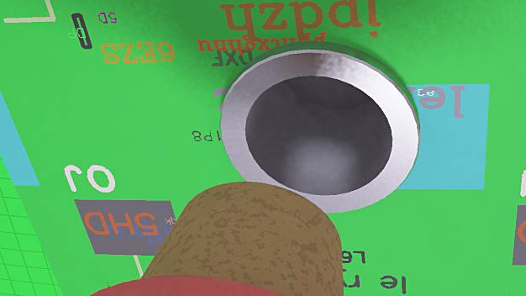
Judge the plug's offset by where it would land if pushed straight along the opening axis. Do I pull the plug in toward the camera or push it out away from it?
Push it out away from the camera, 3.7 mm.
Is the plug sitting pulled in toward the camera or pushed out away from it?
Pulled in toward the camera, 3.7 mm.
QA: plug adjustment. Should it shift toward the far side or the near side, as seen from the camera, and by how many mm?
Far side, 3.7 mm
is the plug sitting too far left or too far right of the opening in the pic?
too far left
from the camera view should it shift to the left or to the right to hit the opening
to the right
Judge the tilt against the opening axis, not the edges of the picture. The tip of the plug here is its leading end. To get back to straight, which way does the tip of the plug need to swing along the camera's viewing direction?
Away from the camera
